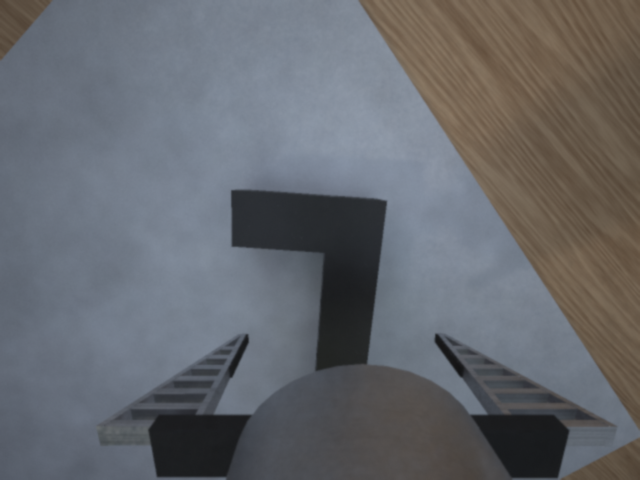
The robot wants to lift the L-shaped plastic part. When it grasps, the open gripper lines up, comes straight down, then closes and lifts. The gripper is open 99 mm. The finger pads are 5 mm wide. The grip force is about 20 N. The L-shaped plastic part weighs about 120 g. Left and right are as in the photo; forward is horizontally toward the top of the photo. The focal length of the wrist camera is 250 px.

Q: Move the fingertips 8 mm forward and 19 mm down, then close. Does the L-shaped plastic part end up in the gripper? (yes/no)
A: yes
